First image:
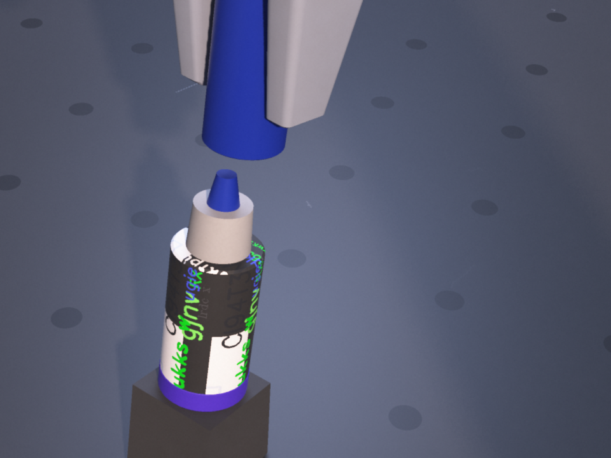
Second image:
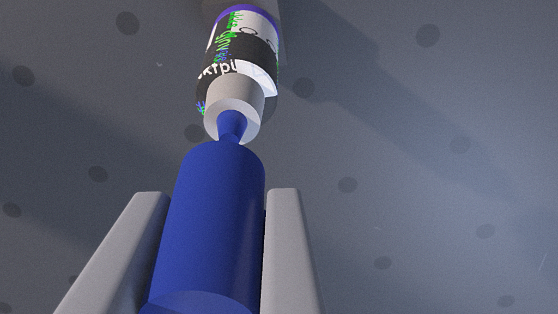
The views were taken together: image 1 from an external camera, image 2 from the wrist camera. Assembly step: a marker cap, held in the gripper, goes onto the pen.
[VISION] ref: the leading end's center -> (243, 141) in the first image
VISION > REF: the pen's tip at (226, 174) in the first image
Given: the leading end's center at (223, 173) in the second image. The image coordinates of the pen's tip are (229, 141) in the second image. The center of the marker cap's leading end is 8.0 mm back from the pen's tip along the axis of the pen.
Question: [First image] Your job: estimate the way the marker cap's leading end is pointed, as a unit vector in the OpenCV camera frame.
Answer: [-0.14, 0.85, 0.51]

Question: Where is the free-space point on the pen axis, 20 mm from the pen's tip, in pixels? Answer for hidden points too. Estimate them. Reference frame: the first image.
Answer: (235, 95)

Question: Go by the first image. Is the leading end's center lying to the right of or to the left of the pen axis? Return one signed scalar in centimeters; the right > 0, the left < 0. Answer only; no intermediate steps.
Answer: +0.29

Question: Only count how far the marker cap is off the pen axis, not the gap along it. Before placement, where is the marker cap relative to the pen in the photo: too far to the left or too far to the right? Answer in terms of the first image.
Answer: It's too far to the right.

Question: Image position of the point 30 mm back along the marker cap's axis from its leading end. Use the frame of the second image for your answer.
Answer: (205, 284)

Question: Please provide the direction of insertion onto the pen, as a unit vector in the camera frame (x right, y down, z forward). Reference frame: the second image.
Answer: [0.01, -0.61, 0.79]

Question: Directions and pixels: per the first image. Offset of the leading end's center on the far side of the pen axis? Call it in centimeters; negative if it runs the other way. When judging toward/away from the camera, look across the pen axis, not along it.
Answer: +0.19

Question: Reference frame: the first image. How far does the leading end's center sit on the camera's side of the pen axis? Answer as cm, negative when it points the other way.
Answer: -0.19

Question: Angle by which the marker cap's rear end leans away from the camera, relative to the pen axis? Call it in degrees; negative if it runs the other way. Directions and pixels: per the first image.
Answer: -0.1

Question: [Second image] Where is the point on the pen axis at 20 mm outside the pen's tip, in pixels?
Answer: (219, 199)

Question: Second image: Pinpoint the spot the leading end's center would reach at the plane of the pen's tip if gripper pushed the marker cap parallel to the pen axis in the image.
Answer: (226, 152)

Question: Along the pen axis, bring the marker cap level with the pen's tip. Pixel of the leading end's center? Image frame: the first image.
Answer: (239, 171)

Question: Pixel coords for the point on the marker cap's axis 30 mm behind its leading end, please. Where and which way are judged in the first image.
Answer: (258, 17)
